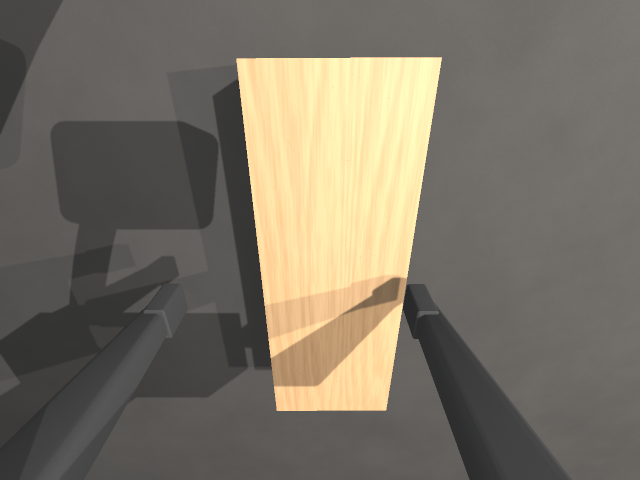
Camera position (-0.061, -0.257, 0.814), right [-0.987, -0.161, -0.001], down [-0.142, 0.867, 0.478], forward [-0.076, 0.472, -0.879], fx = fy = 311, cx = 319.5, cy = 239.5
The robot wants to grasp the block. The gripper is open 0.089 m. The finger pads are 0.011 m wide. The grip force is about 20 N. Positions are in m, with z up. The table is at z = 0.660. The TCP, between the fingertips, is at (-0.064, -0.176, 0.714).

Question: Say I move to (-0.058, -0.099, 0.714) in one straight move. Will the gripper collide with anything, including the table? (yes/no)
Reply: no

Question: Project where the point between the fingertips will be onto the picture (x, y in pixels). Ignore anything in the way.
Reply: (264, 409)

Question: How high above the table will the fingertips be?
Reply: 0.054 m
